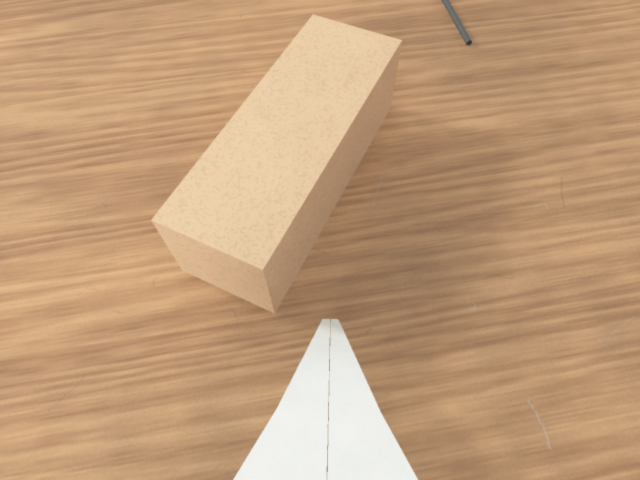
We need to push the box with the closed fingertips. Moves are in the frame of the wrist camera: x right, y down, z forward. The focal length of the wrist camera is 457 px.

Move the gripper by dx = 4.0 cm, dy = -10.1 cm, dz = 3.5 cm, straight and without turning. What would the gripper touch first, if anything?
Nothing

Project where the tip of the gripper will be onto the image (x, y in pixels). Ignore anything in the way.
(427, 60)

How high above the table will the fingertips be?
2.5 cm
